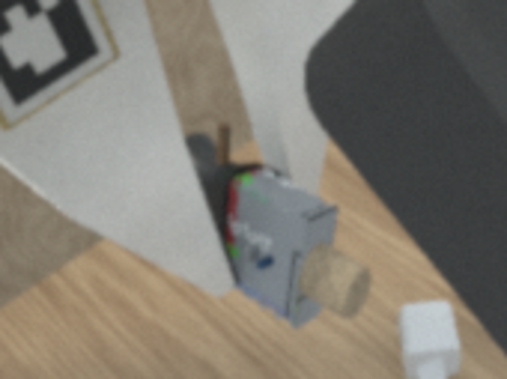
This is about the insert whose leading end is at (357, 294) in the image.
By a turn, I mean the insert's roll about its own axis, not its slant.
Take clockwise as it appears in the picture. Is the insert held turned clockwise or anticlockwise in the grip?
clockwise

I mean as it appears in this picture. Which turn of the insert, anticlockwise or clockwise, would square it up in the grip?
anticlockwise

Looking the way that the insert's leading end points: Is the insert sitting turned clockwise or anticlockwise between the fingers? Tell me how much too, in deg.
24 degrees anticlockwise

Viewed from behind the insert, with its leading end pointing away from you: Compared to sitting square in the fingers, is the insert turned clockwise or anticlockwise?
anticlockwise
